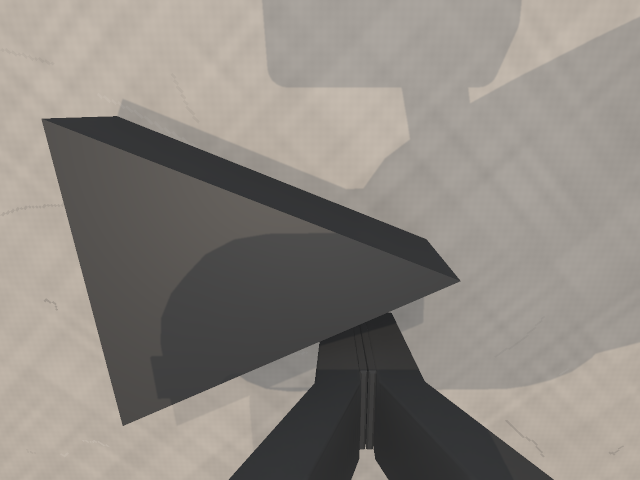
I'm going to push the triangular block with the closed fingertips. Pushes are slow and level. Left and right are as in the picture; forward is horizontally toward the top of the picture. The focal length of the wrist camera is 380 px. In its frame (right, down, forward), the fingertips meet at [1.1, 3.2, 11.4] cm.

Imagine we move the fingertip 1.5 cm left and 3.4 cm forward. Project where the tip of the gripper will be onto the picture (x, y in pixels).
[304, 238]

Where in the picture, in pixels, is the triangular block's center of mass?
[226, 265]

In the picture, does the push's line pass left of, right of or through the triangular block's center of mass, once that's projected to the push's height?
Right of it

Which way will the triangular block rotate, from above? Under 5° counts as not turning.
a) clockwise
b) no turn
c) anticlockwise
c

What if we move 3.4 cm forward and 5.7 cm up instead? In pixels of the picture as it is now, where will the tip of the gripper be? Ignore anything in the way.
[405, 379]
